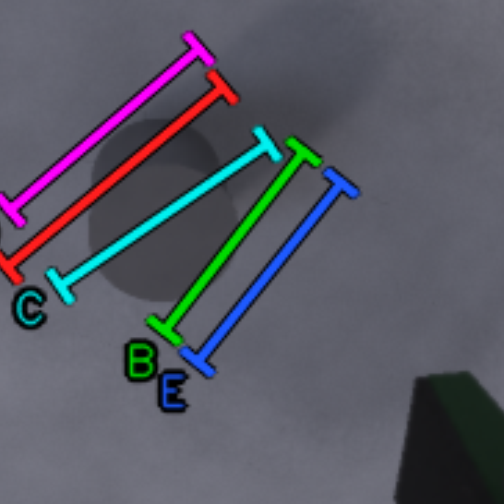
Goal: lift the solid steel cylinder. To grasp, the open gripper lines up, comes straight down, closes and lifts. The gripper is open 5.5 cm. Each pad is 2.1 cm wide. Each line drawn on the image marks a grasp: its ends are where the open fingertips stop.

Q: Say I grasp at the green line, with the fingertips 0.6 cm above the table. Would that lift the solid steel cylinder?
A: No.
